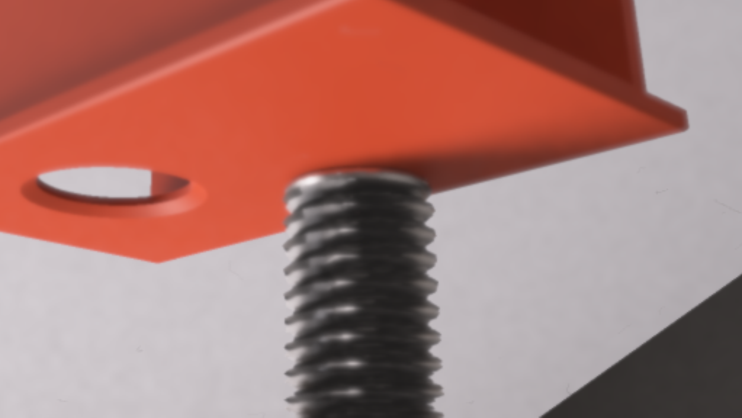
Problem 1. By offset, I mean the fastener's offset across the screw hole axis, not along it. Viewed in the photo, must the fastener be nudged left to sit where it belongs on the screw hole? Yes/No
Yes
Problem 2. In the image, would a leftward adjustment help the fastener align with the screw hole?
Yes
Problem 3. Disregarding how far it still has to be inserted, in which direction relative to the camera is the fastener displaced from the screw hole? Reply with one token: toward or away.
toward
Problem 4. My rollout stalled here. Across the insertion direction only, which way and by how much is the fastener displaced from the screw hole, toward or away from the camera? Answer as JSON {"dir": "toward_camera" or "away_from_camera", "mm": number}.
{"dir": "toward_camera", "mm": 6}
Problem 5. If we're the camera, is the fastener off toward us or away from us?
toward us
